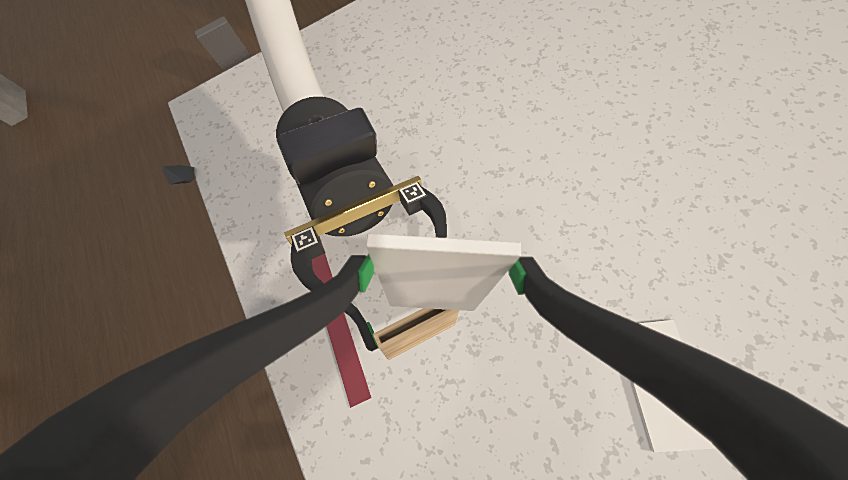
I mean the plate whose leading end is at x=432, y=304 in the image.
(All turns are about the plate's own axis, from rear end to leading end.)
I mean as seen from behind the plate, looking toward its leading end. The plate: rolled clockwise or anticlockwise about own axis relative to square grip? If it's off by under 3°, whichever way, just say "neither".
neither
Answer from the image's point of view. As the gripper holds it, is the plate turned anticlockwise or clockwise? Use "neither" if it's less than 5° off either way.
neither
